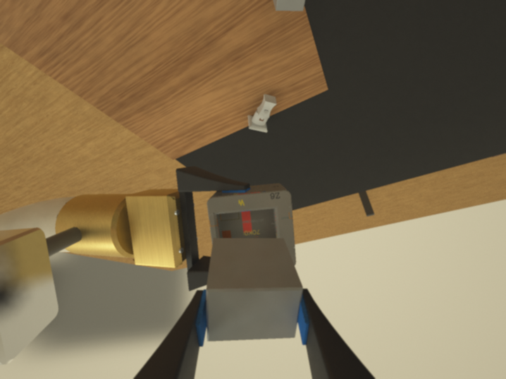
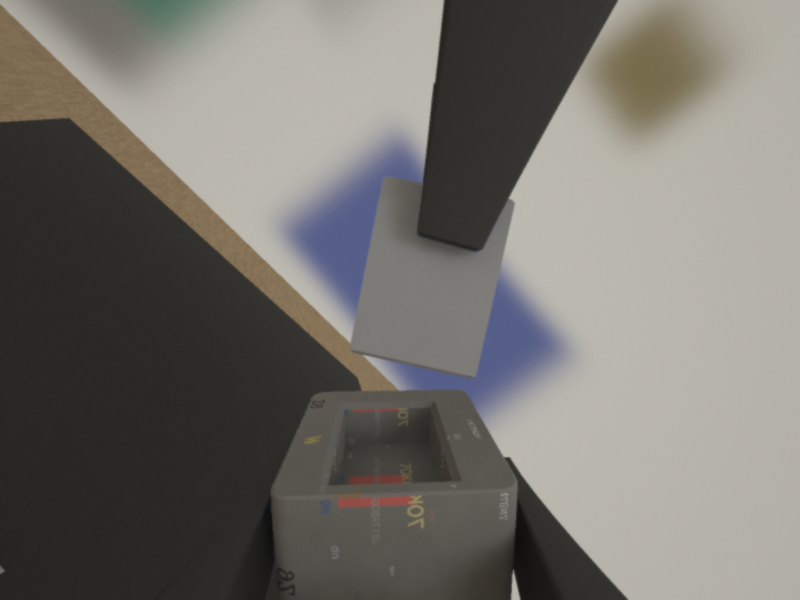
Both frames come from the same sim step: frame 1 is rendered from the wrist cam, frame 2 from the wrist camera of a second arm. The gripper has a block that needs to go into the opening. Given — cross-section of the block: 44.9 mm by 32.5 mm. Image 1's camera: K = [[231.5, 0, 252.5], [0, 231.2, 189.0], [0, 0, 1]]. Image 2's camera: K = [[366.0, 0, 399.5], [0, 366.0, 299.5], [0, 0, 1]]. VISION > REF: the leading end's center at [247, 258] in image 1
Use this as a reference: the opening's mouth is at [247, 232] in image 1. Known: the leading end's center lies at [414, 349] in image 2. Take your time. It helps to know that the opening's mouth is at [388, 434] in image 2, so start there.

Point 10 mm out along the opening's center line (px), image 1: [247, 237]
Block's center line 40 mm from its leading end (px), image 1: [252, 307]
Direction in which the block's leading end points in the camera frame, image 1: [-0.09, -0.34, 0.94]
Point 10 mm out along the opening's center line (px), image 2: [388, 404]
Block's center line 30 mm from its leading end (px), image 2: [434, 254]
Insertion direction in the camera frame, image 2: [0.00, 0.99, 0.15]
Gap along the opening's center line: 28.4 mm
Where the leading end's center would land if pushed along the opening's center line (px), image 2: [414, 433]
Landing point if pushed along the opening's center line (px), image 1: [248, 242]
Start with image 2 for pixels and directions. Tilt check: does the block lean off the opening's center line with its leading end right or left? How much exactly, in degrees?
Left, 11.6 deg
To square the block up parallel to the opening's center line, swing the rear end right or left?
Left
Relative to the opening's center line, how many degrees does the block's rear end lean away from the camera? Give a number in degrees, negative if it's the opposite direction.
4.2
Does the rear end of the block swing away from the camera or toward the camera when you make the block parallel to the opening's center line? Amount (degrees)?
Toward, 4.2 deg
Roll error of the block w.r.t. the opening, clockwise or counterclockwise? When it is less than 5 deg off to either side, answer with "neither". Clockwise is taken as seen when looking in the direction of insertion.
Clockwise
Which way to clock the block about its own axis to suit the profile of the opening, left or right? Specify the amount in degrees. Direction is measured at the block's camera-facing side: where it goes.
Right, 8.3 deg
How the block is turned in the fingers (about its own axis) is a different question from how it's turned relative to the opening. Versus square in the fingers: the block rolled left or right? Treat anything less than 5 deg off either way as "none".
none
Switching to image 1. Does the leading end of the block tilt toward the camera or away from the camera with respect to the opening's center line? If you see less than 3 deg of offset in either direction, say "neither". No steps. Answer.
Toward
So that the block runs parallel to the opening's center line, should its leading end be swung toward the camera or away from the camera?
Away
